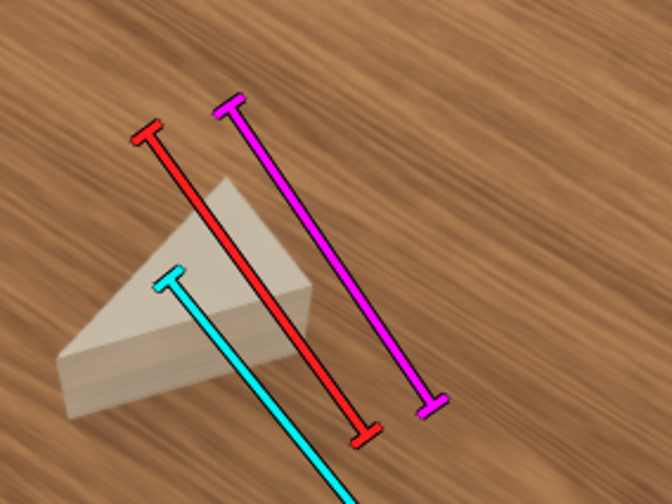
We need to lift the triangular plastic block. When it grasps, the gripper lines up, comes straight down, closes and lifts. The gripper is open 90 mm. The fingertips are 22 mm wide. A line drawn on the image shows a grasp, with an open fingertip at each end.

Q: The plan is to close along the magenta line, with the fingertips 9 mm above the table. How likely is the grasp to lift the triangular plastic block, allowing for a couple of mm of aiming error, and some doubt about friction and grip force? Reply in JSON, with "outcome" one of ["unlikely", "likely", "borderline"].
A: {"outcome": "unlikely"}
